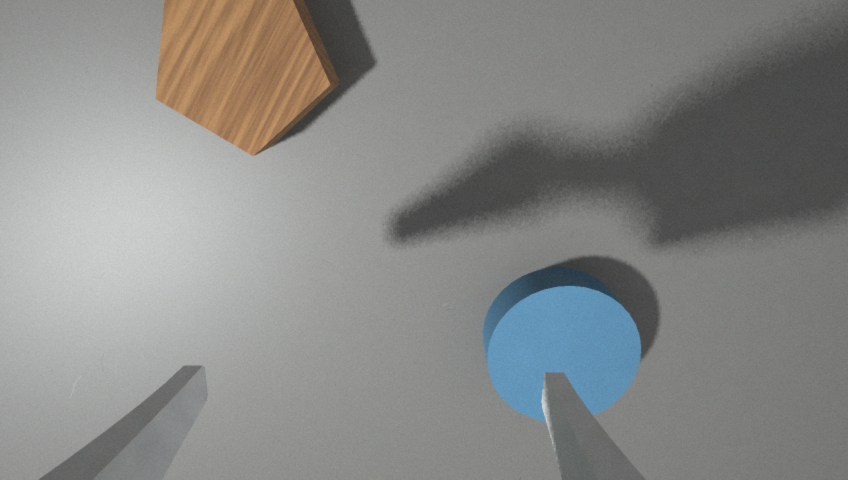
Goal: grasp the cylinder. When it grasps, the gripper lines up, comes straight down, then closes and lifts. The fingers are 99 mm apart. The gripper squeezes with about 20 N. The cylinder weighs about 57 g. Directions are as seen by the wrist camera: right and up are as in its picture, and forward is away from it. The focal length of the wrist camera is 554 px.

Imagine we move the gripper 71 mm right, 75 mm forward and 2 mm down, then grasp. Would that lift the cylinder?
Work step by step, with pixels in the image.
Open fingertips: [440, 341] and [670, 345]
Their height above the table: 9 mm
Way in: clear.
The fingers overlap it by 12 mm from their tips.
Width at the pads: 62 mm
Once gripped, the pads press on it head-on.
Weight: about 57 g
Center of mass: [558, 344], 2 mm horizontally from the middle of where it's gripped
The pads can hold that.
Answer: Yes
